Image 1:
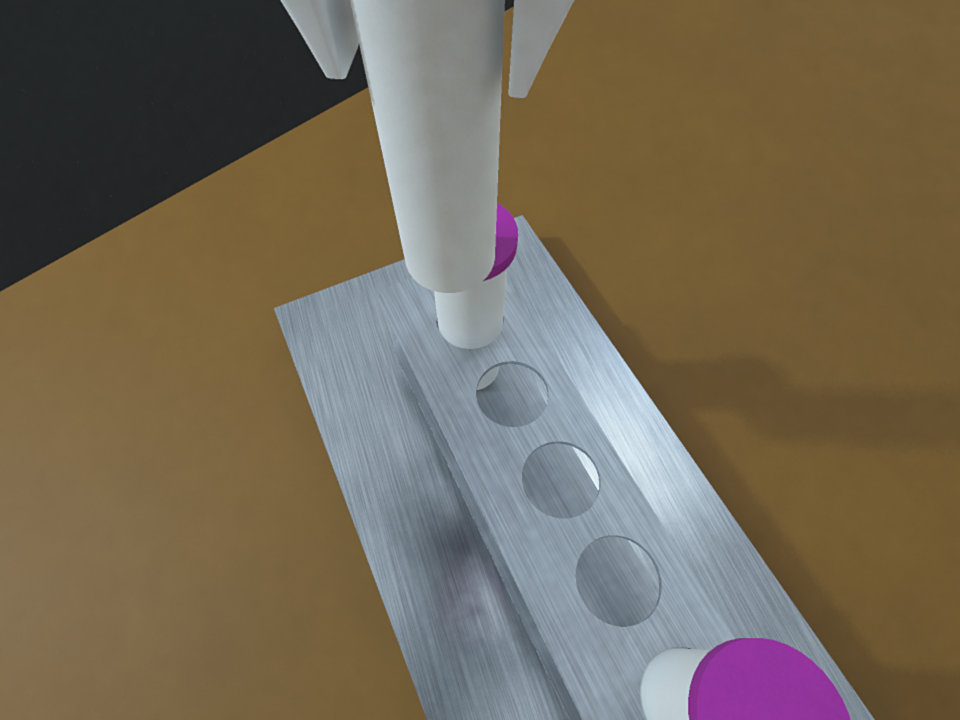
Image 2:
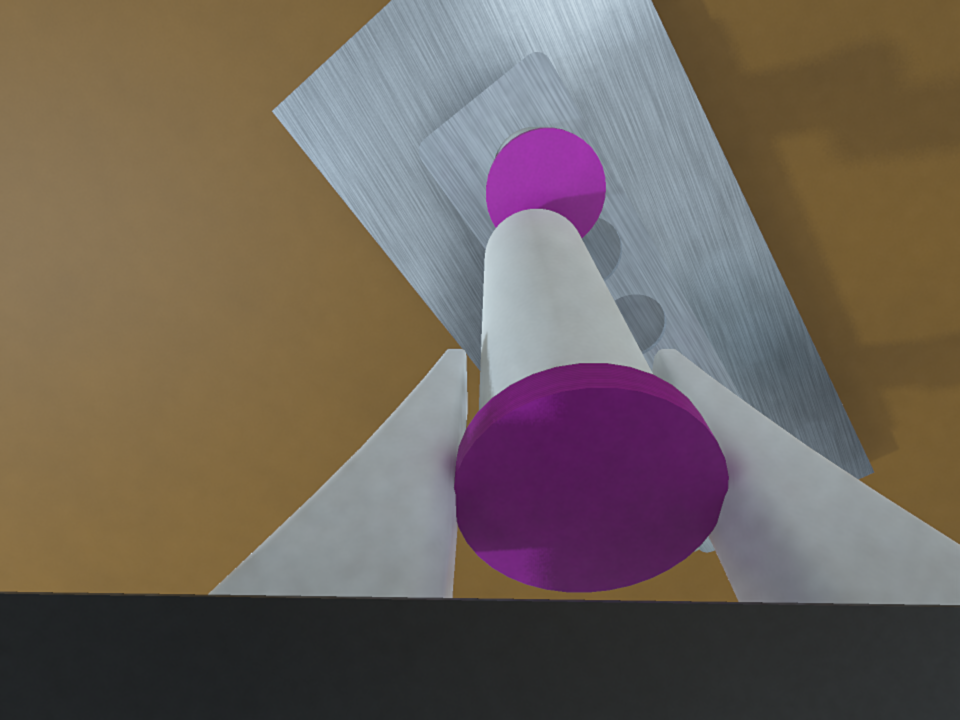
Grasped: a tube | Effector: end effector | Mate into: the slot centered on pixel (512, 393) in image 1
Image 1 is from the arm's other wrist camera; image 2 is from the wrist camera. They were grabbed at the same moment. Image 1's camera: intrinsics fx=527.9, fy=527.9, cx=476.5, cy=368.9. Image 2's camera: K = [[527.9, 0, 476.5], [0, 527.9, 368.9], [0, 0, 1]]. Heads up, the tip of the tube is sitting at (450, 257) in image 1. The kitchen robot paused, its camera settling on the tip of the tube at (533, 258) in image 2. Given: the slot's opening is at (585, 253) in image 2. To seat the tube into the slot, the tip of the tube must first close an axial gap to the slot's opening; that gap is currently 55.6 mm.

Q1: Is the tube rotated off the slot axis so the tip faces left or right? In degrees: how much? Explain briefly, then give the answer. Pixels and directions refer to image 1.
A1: Tip at (450, 257)
50 mm back along its center line: (437, 105)
If it were straight, that would be at (439, 99)
The difference has a component of 1.5 px left
At about 4.9 px/mm, that's 1.5 / 4.9 = 0.3 mm
Its back end leans asin(0.3 / 50) = 0° that way
So: 0°
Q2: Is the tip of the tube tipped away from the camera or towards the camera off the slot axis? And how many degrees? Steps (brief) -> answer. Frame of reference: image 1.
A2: If it were straight, the tube would be seen about 39° from end-on
It's seen about 37° from end-on
Its back end leans 39 - 37 = 2° towards the camera, so its tip points away from the camera
So: 2° away
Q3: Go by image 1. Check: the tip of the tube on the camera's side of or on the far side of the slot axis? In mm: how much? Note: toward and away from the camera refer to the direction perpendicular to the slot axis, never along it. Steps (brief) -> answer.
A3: Image 1: tip at (450, 257), slot at (512, 393)
Image 2: tip at (533, 258), slot at (585, 253)
Let g be the gap along the axis, d the offset away from image 1's camera, and s the offset to the right in image 1
s ≈ -21.2 mm
In image 1 it looks 36.1 mm out along the axis: 0.42 g + 0.9 d + 0.12 s = 36.1
In image 2 it looks -6.0 mm out along the axis: 0.31 g - 0.85 d + 0.42 s = -6.0
Solving: g = 55.8 mm, d = 16.9 mm
So: 16.9 mm to the far side
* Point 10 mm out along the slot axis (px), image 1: (514, 381)
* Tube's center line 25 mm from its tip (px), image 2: (541, 293)
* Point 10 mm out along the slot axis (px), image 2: (589, 261)
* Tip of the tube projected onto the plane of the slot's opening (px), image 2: (522, 214)
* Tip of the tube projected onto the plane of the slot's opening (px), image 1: (456, 351)
